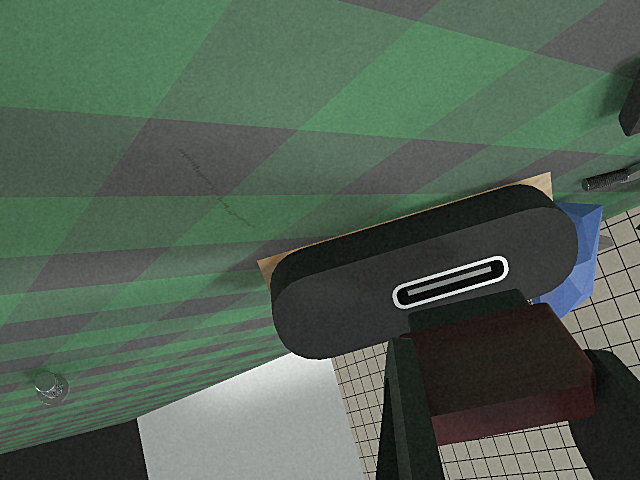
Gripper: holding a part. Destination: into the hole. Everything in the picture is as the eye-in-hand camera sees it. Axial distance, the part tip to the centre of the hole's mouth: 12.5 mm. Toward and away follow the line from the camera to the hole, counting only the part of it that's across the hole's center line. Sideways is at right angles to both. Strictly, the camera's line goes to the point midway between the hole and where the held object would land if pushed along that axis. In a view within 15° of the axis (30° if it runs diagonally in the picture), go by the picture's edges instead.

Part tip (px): (464, 309)
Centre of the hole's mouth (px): (450, 282)
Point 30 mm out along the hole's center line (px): (490, 355)
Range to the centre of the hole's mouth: 16.5 cm
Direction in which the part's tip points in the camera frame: [0.04, -0.34, 0.94]
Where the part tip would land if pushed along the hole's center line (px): (449, 282)
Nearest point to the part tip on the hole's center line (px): (465, 309)
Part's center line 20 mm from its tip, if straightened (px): (493, 362)
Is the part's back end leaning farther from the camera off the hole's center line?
No
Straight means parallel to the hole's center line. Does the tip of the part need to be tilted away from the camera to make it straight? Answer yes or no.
no
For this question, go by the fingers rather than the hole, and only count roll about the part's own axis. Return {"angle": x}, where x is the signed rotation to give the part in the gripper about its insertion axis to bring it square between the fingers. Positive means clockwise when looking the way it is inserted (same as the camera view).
{"angle": 18}
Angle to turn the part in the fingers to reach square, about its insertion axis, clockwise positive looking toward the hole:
+18°
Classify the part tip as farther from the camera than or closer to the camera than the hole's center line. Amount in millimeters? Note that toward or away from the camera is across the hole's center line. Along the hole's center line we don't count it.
0.2 mm closer
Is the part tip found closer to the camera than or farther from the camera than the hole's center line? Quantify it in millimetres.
0.2 mm closer
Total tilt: 13°
